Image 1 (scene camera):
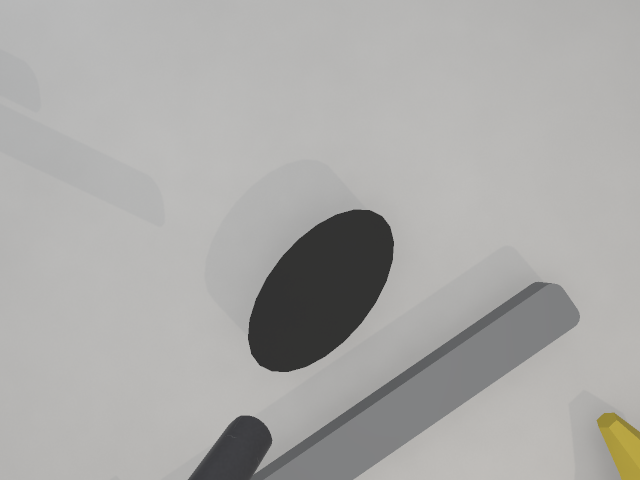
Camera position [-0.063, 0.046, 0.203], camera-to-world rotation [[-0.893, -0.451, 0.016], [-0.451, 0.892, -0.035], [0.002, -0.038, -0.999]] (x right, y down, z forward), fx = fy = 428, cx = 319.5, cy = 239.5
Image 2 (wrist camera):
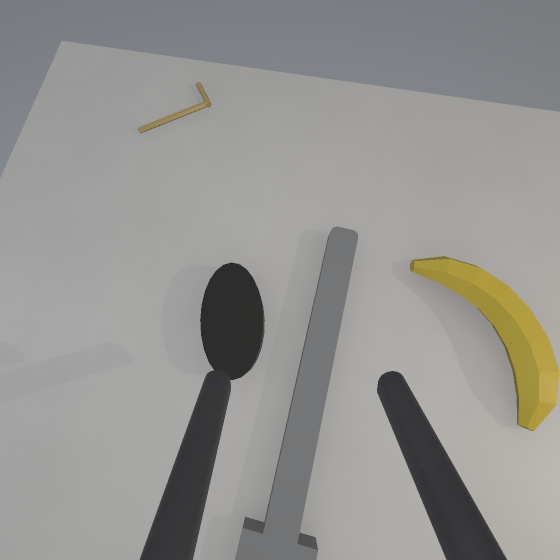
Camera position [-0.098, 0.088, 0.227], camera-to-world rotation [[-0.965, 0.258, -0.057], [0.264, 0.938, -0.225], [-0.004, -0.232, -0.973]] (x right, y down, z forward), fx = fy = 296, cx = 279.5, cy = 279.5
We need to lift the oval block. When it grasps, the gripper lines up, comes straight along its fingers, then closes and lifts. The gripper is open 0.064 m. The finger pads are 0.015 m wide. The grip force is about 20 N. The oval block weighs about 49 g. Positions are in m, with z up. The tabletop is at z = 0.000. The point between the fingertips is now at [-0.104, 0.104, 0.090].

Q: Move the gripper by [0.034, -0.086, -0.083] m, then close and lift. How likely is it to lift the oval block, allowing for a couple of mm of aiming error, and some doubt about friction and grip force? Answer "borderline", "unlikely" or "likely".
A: borderline
